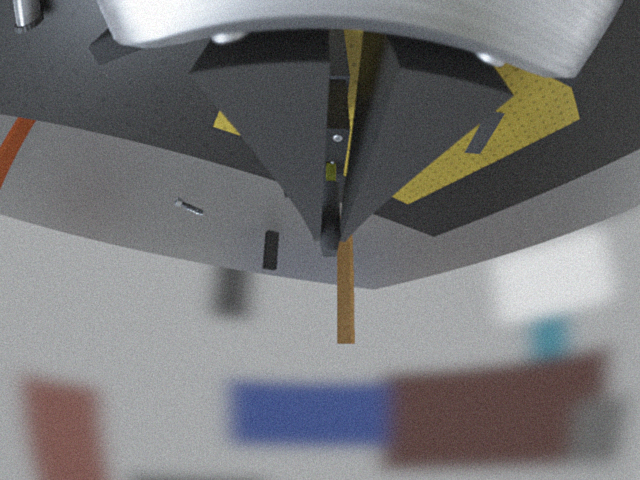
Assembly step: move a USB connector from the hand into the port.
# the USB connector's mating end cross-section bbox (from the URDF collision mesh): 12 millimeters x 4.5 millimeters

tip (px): [330, 169]
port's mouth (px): [330, 168]
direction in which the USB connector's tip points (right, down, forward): [0.03, -0.94, 0.34]
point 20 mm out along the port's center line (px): [330, 199]
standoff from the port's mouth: 2.0 mm
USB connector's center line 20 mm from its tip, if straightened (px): [330, 201]
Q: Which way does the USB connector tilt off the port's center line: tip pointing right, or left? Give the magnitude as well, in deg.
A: 0.9° right
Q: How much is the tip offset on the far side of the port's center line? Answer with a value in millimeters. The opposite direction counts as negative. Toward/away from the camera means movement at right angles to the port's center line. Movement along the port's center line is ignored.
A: -1.8
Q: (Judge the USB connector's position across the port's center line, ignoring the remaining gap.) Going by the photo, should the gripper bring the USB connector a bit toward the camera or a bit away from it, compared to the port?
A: A bit away from the camera, 1.8 mm.
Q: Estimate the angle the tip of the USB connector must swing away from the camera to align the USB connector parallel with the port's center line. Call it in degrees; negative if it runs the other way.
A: 0.8
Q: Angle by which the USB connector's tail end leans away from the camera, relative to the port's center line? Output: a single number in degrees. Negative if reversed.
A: 0.8
